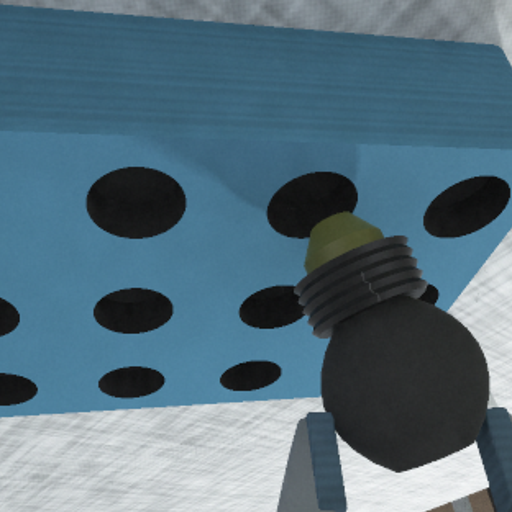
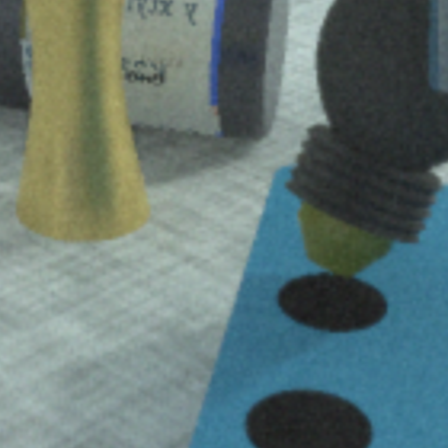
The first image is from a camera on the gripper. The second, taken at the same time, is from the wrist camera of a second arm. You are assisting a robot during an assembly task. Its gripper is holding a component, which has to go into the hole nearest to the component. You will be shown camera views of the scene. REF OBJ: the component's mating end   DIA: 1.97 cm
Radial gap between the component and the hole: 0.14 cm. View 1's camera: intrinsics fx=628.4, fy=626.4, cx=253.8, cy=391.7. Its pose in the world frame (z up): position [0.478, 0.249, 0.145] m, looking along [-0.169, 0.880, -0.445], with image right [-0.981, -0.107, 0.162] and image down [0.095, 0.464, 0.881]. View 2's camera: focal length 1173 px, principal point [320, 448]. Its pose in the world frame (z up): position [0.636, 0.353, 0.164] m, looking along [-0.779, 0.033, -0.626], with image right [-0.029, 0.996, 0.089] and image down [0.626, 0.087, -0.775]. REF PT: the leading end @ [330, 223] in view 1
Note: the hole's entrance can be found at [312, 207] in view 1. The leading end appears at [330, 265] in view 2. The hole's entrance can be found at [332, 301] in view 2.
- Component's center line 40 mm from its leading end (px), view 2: [412, 71]
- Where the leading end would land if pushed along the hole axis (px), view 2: [327, 293]
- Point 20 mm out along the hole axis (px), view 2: [342, 211]
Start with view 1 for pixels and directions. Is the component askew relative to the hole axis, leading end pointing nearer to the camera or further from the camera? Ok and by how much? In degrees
Nearer, 22°
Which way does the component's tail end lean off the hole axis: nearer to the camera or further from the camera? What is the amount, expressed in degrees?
Further, 22°
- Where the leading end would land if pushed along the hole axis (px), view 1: [324, 203]
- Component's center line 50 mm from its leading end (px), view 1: [417, 417]
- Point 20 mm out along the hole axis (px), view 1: [330, 272]
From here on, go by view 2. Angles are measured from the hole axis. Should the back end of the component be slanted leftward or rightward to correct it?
It should be slanted leftward.
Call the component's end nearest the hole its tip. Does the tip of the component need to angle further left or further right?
Further right
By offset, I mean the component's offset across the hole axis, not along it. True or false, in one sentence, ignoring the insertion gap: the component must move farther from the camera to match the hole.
False, it must not move farther from the camera.
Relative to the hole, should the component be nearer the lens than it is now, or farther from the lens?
Nearer
